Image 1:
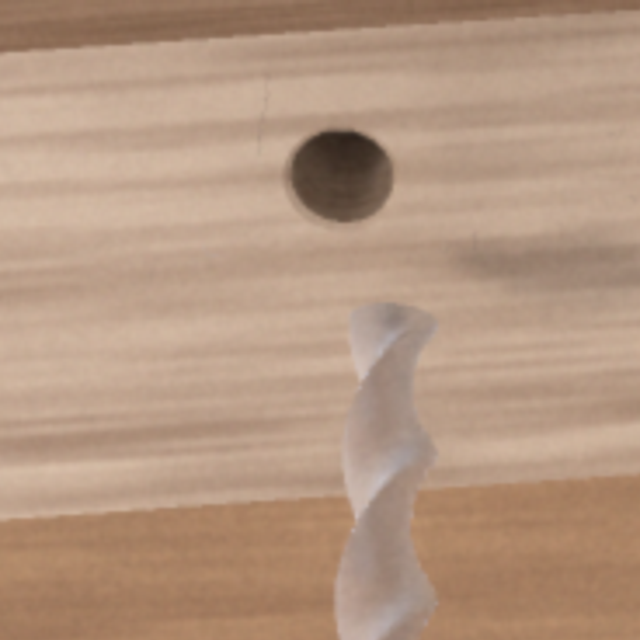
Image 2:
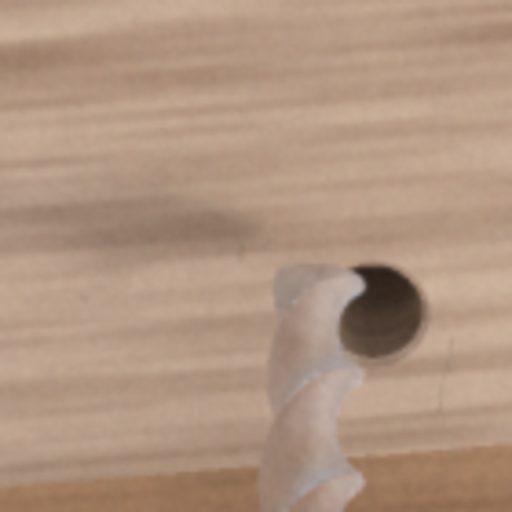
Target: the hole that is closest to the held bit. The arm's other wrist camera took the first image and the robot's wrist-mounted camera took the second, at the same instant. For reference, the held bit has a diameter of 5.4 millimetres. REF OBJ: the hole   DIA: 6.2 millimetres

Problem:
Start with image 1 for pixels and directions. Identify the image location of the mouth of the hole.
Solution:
(342, 180)
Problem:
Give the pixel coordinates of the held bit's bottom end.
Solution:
(394, 320)
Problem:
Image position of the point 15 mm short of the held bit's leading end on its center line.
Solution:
(390, 465)
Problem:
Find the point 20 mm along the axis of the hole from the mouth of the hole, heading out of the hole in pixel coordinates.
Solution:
(332, 361)
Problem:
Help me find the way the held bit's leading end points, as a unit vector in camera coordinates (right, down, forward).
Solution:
[-0.07, -0.67, 0.74]
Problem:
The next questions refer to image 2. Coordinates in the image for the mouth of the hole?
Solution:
(372, 313)
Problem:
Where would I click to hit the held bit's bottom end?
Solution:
(319, 282)
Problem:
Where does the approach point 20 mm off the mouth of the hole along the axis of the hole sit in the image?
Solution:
(373, 449)
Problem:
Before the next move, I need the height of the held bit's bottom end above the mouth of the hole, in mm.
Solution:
7.6
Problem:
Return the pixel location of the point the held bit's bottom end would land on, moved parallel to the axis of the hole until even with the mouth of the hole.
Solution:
(320, 236)
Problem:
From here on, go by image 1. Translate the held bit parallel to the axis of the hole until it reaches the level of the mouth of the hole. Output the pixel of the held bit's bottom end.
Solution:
(395, 254)
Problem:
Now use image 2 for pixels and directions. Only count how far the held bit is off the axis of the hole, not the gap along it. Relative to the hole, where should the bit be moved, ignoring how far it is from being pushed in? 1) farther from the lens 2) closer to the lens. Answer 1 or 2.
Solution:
1
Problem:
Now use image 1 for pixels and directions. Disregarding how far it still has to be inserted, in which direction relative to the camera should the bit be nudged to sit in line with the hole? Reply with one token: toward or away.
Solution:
toward
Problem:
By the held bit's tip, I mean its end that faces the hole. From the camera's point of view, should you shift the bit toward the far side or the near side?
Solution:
The near side
